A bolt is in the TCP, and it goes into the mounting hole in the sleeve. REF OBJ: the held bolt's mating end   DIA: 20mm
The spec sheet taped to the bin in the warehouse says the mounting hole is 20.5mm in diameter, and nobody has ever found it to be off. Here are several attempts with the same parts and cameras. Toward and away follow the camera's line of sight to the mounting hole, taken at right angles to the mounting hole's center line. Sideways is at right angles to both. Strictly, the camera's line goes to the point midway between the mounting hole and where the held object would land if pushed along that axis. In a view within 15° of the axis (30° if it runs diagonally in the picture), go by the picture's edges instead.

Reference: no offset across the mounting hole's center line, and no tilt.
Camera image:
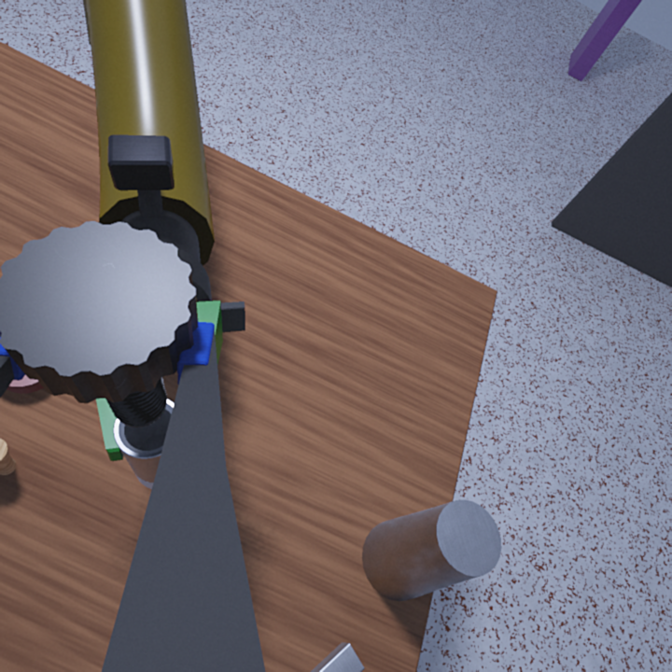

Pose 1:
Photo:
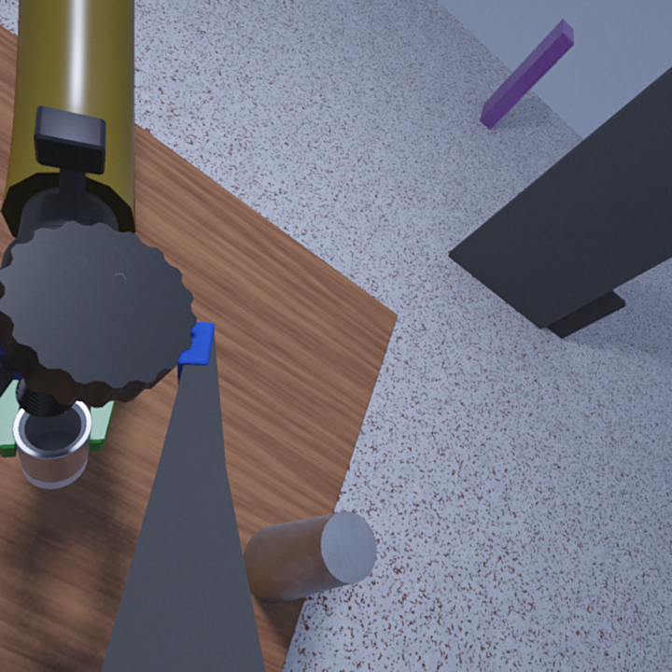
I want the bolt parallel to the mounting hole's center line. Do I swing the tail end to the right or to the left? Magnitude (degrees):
Left, 12.3°

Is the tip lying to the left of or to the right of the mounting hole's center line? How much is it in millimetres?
Left, 1.6 mm
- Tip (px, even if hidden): (46, 393)
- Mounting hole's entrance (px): (53, 424)
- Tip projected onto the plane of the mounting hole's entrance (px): (48, 419)

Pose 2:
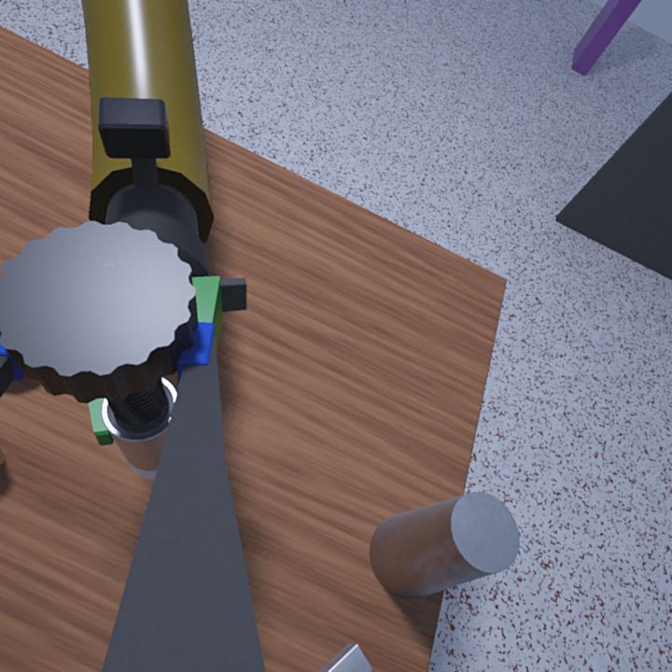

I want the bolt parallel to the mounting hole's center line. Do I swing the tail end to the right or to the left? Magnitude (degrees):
Left, 0.2°

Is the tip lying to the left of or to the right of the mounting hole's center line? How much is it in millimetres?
Right, 0.1 mm
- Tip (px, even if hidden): (140, 403)
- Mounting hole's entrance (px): (140, 405)
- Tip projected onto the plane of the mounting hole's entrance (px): (141, 405)

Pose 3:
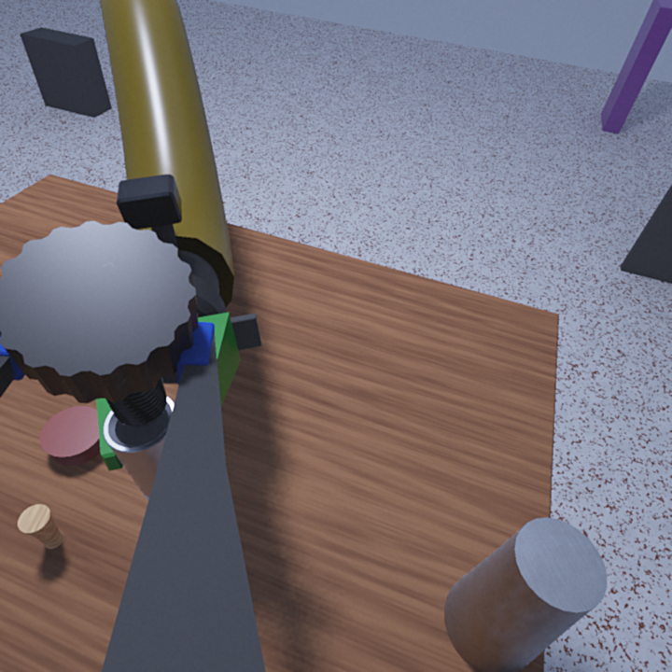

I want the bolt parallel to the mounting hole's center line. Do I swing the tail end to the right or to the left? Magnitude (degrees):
Left, 2.7°

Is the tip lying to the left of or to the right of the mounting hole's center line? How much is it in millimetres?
Right, 2.9 mm
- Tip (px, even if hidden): (140, 403)
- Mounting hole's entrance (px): (140, 420)
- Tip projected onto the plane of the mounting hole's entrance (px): (146, 415)
